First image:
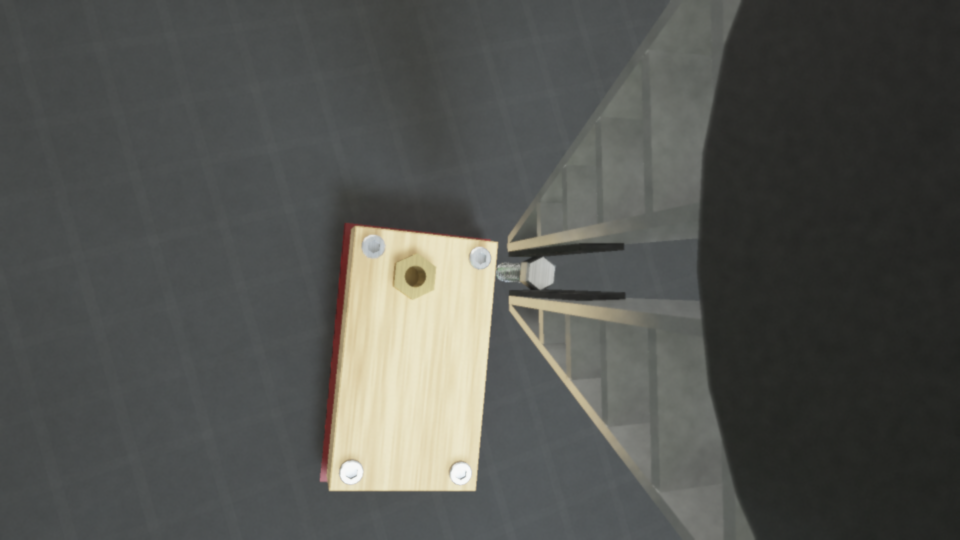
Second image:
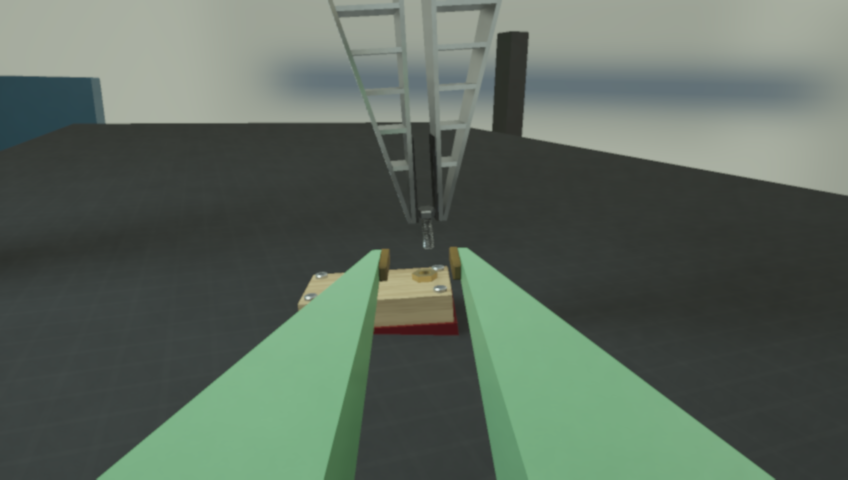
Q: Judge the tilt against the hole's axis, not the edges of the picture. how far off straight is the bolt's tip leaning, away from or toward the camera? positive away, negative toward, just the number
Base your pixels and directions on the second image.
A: +9°
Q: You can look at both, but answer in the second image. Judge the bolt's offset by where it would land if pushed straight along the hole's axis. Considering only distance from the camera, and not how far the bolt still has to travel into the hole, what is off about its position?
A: It is too close to the camera
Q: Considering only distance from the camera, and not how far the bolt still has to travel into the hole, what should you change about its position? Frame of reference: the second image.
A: Move it farther from the camera
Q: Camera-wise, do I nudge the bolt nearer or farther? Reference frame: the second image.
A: farther
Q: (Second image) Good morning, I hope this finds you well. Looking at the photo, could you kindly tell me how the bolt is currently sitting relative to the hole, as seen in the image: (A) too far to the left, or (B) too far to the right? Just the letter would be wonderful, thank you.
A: B
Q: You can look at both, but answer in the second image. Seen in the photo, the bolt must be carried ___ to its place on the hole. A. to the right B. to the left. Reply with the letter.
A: B
